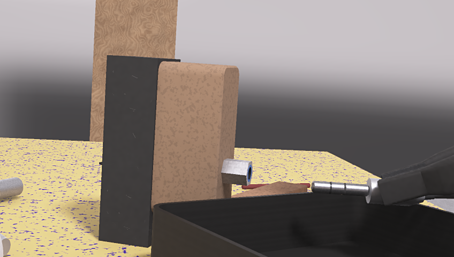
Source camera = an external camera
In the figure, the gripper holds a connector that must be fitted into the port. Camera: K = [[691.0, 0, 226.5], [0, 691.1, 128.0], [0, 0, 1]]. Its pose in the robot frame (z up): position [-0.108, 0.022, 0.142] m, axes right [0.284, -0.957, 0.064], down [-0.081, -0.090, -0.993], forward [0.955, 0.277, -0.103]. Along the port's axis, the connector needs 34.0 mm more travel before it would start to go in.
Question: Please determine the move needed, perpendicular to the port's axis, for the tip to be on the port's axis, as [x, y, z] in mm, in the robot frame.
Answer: [0.0, 0.0, 3.3]
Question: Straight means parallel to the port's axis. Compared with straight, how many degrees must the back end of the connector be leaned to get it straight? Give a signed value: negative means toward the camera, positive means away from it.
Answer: -18°
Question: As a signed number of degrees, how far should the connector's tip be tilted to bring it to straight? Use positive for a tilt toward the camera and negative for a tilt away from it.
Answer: -18°
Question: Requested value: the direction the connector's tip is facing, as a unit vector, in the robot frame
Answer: [-0.30, 0.95, 0.01]
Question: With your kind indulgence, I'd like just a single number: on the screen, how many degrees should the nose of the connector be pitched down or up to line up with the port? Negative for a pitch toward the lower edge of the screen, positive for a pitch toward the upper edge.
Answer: +2°
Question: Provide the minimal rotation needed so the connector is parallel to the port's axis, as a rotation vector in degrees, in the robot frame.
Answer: [-1, 0, -18]
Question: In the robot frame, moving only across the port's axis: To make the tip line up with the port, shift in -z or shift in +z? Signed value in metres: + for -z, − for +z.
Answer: -0.0033
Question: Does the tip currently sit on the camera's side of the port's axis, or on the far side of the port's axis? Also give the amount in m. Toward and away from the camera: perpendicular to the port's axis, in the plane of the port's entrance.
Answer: Can't tell exactly from this view: somewhere between 0.0050 m to the camera's side and 0.0050 m to the far side. I'd look again from closer, or from another side.
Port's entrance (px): (249, 173)
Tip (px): (311, 186)
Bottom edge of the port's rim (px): (248, 179)
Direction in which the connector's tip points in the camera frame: [-1.00, -0.07, -0.03]
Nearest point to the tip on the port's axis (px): (312, 180)
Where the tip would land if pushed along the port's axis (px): (249, 179)
